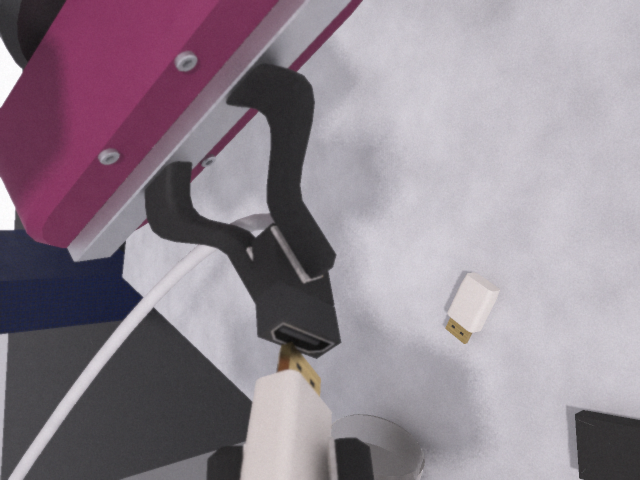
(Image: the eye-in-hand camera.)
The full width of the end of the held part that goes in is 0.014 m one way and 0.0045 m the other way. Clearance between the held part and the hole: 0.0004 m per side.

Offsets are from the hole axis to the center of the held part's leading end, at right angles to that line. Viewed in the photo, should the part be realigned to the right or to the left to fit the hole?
Right

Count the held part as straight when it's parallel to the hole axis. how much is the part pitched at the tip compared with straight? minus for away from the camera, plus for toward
-9.3°

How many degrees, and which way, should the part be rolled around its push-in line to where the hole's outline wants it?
19.8° counterclockwise.

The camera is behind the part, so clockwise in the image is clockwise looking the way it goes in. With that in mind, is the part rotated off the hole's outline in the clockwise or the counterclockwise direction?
It's rotated off in the clockwise direction.

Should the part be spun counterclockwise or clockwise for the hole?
Counterclockwise

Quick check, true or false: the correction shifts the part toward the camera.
True

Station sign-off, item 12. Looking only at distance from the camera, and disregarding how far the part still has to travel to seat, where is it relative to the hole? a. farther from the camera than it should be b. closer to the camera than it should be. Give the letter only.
a

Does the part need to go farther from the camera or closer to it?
Closer to the camera, by 5 mm.

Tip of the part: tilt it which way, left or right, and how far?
9.6° to the left
